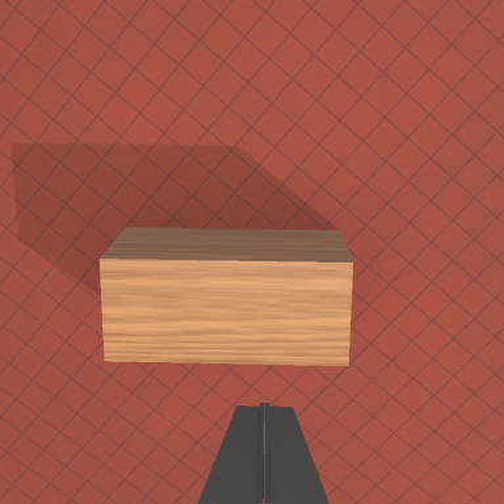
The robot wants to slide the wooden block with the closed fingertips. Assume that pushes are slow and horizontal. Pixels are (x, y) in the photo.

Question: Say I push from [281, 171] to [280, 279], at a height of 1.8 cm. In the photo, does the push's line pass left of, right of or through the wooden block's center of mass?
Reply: Right of it

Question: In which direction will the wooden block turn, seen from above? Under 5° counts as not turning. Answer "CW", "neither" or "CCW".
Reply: CW
